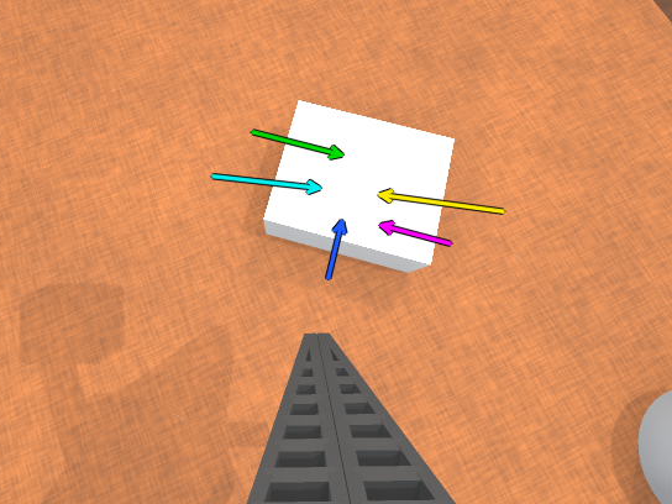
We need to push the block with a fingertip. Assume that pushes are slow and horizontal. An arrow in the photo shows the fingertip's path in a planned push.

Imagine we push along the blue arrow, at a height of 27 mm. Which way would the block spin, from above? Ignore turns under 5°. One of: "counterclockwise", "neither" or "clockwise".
neither
